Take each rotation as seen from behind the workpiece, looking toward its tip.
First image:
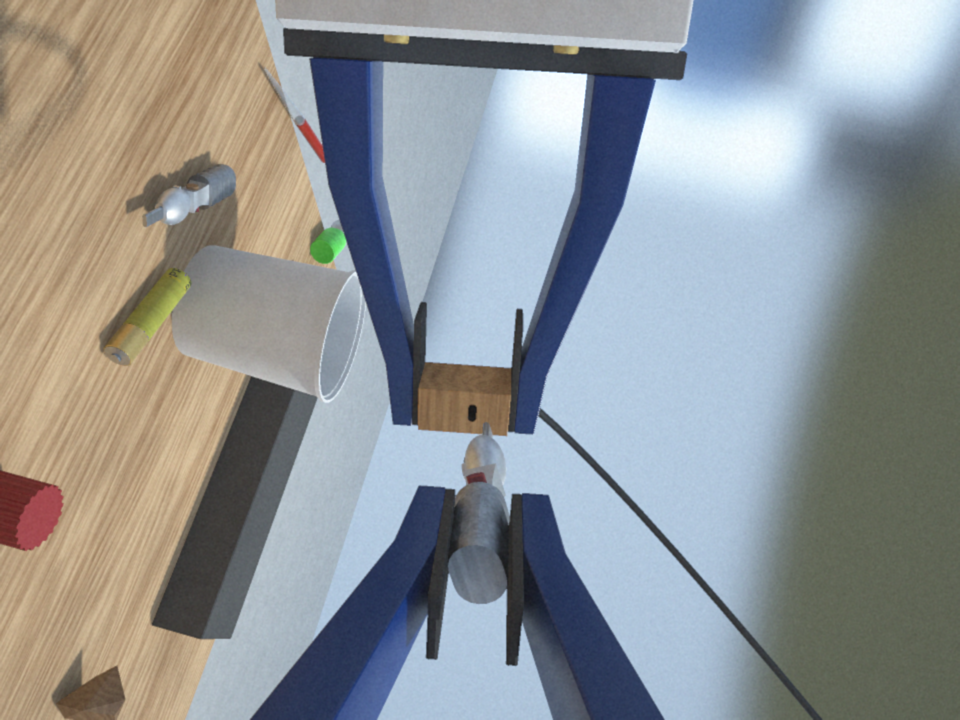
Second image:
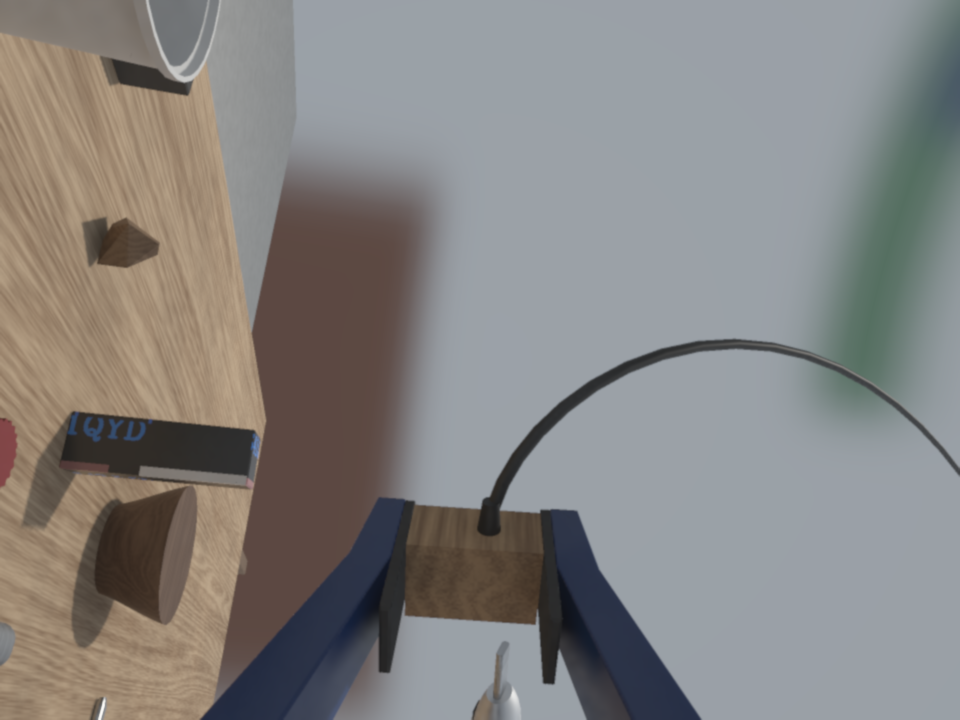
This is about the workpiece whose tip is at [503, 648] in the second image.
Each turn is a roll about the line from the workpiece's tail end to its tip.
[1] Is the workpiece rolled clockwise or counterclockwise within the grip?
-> counterclockwise
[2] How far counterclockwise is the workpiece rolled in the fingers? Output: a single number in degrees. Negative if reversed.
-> +19
